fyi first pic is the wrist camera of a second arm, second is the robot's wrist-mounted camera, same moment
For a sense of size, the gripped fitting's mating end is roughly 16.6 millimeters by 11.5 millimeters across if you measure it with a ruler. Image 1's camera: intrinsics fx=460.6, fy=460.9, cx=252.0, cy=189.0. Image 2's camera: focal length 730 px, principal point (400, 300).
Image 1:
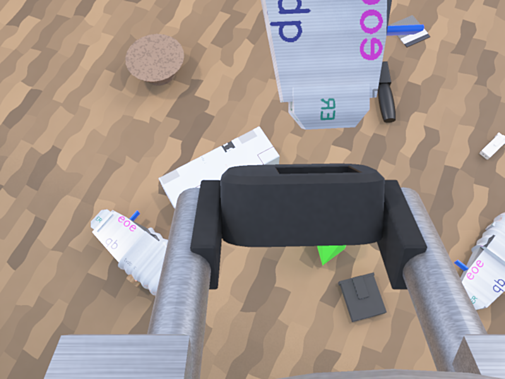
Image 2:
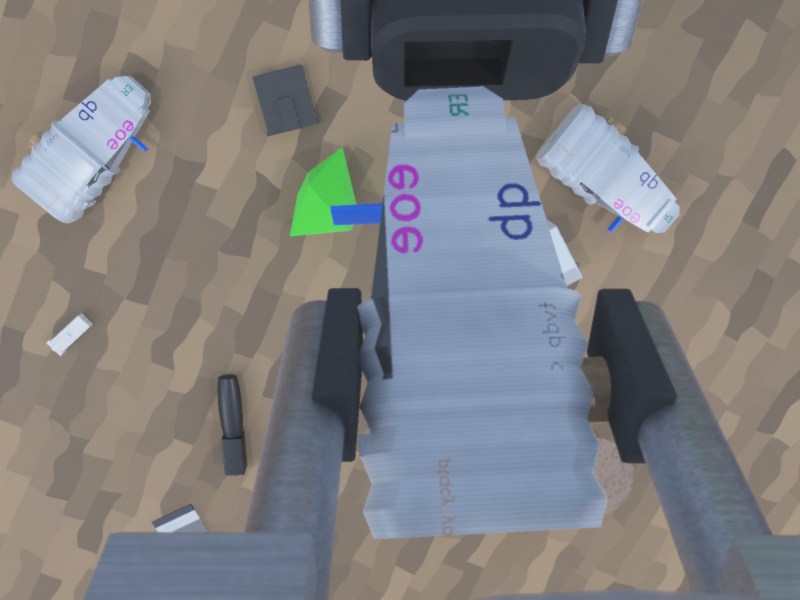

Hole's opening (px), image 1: (316, 169)
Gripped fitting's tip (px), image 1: (327, 127)
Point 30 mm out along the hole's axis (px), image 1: (317, 42)
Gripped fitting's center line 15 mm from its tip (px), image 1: (326, 61)
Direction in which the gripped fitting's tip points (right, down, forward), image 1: [0.05, 0.98, 0.17]
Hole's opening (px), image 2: (455, 65)
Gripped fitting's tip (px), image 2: (449, 100)
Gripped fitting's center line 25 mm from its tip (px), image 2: (460, 231)
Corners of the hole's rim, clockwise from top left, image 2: (405, 42), (511, 40), (502, 85), (405, 87)
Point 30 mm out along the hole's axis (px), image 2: (462, 212)
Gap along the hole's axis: 10.3 mm
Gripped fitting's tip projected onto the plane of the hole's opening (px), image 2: (447, 50)
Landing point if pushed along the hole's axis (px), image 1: (326, 171)
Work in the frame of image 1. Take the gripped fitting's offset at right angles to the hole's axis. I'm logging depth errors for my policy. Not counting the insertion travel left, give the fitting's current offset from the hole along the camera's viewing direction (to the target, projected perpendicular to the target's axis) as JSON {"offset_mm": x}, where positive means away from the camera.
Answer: {"offset_mm": -4.0}
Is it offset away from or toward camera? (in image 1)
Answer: Toward
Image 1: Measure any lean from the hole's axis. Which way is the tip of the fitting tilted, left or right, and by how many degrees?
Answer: Right, 1.9 degrees
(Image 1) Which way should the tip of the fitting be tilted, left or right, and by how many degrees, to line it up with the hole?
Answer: Left, 1.9 degrees
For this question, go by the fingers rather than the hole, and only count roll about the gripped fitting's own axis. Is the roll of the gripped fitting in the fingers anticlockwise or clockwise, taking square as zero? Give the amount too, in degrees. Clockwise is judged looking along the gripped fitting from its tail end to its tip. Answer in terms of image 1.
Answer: 0.0°
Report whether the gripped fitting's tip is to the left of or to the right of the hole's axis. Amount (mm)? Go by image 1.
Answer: 2.5 mm right
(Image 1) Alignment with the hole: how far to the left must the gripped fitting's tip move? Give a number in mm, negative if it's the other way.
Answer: +2.5
